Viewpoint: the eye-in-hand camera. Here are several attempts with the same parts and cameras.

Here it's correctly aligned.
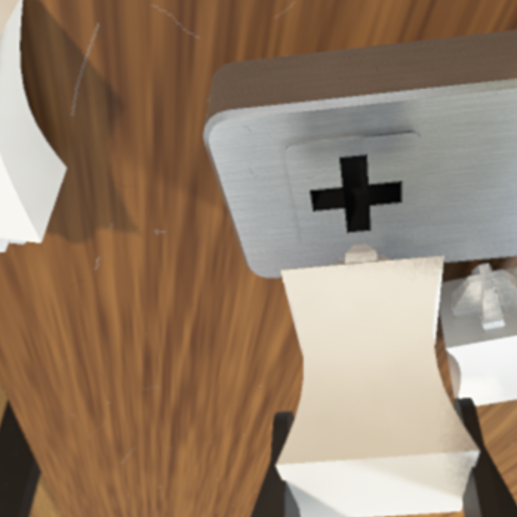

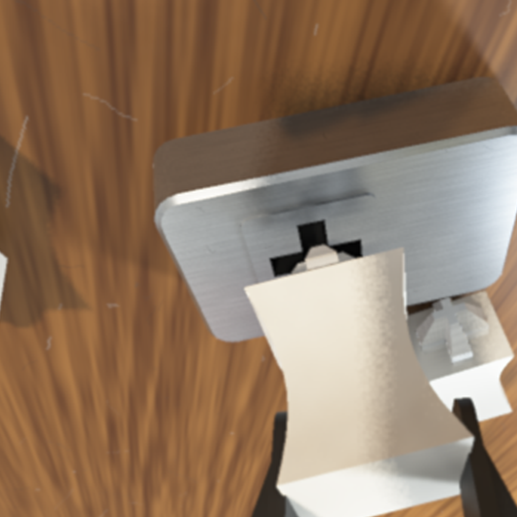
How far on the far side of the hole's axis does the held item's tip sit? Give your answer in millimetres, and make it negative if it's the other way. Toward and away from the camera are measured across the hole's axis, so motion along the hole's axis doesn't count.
-9.2
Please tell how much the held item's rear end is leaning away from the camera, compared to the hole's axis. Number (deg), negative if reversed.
1
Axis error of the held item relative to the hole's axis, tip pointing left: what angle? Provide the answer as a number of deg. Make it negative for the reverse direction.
1
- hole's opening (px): x=317, y=258

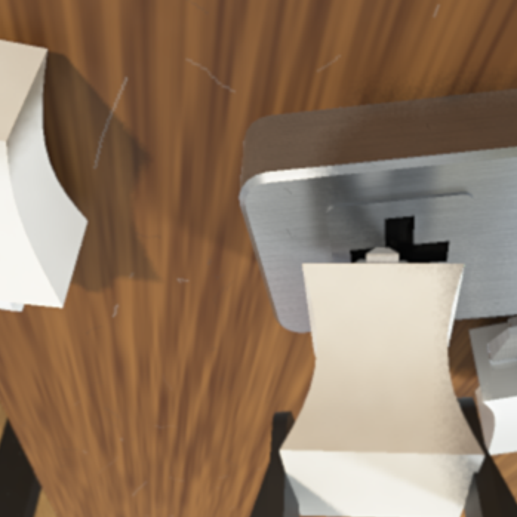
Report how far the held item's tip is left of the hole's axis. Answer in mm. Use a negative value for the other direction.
5.6
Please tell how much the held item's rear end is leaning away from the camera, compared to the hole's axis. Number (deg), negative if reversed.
-3
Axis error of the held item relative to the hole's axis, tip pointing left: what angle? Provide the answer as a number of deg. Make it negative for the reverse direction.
-5
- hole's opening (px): x=399, y=255

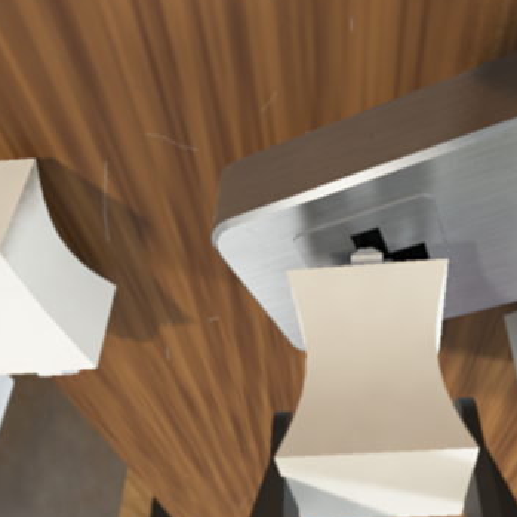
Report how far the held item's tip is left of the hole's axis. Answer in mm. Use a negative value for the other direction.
3.7
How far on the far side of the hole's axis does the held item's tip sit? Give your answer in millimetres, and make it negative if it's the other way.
-1.2
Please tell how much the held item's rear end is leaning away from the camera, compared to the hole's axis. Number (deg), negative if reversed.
-3
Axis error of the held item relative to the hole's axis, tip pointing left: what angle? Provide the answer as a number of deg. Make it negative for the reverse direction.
-1
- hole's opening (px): x=379, y=266

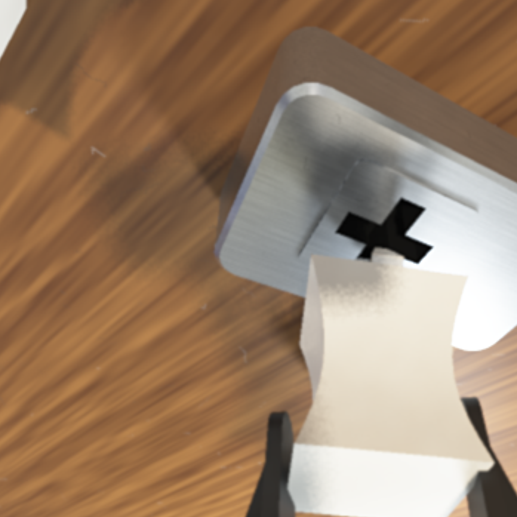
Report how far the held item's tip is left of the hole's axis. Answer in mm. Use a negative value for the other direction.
3.3
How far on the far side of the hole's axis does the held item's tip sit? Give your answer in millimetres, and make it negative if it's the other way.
5.0
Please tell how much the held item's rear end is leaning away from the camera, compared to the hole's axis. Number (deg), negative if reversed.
-3
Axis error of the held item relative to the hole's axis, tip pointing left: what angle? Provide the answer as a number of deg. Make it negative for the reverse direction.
-4
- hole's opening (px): x=385, y=239

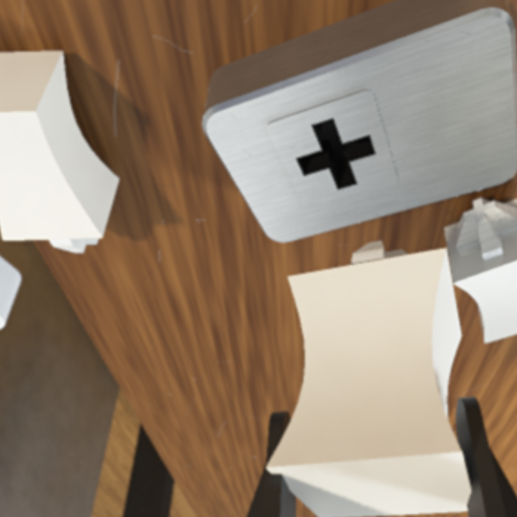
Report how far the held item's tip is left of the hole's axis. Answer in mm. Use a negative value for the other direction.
-13.4
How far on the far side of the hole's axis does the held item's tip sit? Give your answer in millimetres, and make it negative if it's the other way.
-13.5
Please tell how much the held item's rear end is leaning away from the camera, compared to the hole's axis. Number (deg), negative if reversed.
1
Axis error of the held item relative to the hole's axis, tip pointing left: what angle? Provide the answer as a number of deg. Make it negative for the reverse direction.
-3
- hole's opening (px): x=335, y=156

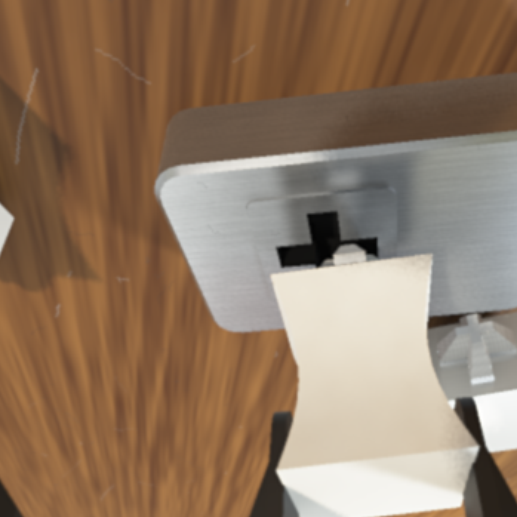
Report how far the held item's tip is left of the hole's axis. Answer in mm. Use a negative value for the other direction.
-6.1
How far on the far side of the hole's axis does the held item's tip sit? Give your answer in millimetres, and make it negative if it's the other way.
2.5
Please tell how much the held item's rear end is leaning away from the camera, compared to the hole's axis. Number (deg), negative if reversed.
1
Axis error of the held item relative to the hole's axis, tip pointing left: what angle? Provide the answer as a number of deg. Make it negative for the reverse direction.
3
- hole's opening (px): x=328, y=252

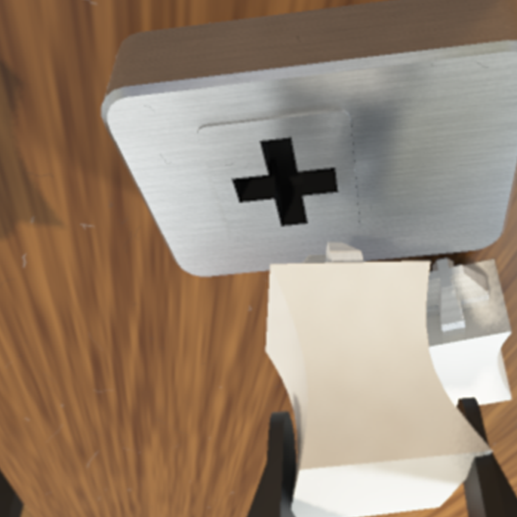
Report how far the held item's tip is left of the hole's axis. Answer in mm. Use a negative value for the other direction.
-12.8
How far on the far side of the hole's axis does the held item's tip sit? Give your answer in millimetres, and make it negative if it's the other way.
12.0
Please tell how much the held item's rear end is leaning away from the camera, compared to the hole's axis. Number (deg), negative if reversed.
1
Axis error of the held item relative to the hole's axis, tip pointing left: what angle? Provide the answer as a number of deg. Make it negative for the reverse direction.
7
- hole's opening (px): x=285, y=185
